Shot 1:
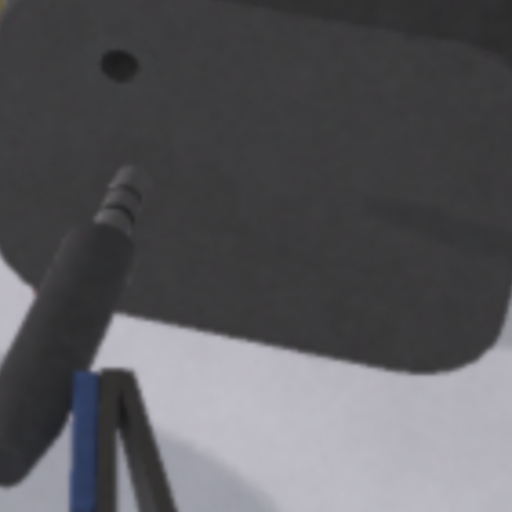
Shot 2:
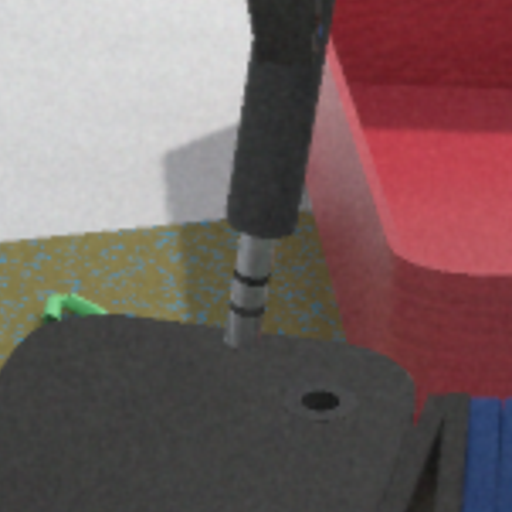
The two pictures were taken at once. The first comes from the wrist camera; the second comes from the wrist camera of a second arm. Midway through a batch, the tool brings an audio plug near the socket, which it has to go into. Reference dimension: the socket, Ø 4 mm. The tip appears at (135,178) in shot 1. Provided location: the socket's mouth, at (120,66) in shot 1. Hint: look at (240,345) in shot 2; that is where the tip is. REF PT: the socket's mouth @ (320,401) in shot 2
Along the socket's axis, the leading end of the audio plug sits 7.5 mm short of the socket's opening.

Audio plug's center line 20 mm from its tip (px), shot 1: (83,289)
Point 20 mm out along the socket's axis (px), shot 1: (67,187)
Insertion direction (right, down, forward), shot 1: [0.27, -0.62, 0.73]
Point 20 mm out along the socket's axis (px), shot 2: (327,225)
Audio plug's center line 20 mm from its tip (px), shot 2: (269,166)
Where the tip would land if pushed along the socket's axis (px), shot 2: (239,410)
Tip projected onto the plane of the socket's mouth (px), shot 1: (152,134)

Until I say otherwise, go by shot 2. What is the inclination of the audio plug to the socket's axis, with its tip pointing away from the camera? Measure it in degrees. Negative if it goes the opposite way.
1

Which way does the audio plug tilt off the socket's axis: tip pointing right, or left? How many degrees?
7° left

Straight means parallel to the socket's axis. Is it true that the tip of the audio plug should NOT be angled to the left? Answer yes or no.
yes

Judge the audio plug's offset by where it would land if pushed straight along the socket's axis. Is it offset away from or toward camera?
Toward

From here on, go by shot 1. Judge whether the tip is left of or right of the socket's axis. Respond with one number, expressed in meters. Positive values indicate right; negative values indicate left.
0.006
